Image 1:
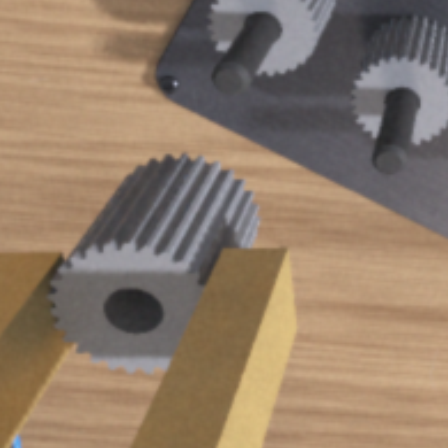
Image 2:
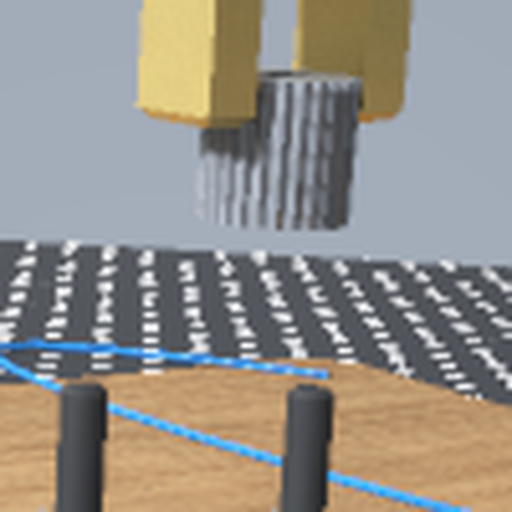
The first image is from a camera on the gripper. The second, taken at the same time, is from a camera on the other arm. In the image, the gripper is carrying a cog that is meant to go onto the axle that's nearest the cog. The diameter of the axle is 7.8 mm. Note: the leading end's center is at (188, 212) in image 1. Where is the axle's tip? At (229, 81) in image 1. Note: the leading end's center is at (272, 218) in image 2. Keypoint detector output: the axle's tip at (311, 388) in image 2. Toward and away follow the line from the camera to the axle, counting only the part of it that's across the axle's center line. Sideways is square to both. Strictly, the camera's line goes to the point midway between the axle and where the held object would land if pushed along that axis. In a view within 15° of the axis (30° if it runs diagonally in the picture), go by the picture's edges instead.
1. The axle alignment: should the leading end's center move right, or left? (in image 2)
Right
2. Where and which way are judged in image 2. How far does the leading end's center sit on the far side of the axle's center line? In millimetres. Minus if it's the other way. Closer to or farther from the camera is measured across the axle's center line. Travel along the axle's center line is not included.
8
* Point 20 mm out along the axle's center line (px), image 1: (193, 137)
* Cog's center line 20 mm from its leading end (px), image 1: (142, 296)
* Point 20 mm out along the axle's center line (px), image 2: (321, 265)
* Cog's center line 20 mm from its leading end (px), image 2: (281, 93)
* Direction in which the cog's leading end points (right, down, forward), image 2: [-0.06, 0.95, 0.31]
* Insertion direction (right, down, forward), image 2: [-0.06, 0.96, 0.28]
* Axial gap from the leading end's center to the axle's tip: 26 mm
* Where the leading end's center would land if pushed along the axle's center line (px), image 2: (261, 374)
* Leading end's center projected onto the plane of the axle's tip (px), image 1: (234, 130)
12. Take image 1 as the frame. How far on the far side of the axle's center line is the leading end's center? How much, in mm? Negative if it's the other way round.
10
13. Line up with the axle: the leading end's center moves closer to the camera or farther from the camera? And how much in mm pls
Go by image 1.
Closer, 10 mm
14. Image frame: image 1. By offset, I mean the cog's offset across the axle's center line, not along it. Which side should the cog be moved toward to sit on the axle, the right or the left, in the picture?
left
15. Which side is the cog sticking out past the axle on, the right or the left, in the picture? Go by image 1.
right
